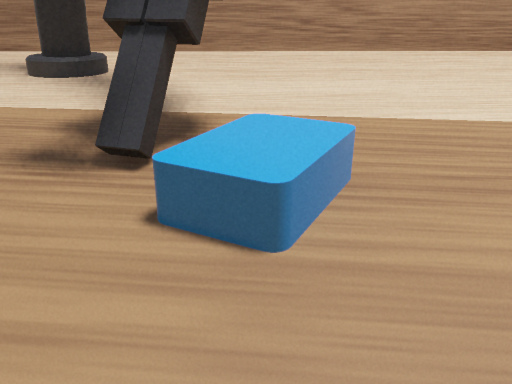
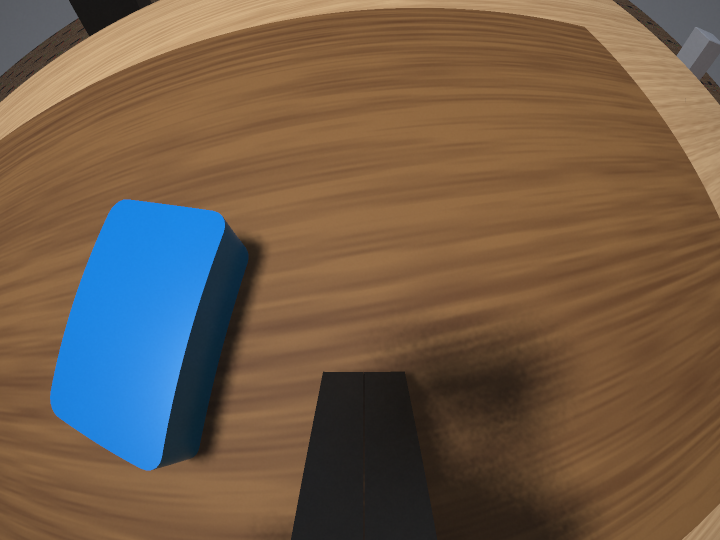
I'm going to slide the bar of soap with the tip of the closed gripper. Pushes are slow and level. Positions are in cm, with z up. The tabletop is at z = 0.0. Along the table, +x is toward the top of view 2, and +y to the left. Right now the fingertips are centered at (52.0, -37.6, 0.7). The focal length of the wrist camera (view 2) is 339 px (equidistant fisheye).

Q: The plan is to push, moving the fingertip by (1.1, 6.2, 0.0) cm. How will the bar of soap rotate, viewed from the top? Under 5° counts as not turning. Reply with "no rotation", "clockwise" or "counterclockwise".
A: no rotation

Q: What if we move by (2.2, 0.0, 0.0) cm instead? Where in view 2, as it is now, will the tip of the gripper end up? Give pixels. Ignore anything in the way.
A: (363, 320)

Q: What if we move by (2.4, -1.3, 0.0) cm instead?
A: (405, 312)

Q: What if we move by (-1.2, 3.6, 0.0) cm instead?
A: (248, 421)

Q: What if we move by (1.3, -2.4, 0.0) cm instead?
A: (440, 345)
